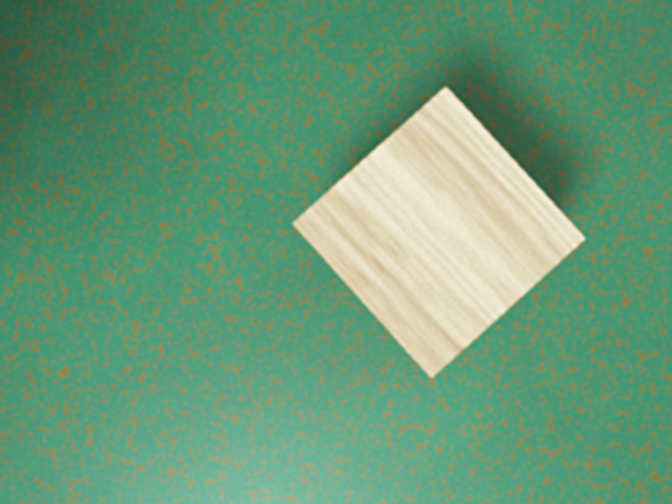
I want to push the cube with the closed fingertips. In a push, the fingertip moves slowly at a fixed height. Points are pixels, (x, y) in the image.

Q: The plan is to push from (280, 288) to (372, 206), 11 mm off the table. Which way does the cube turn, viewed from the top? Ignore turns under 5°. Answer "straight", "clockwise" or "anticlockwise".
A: clockwise
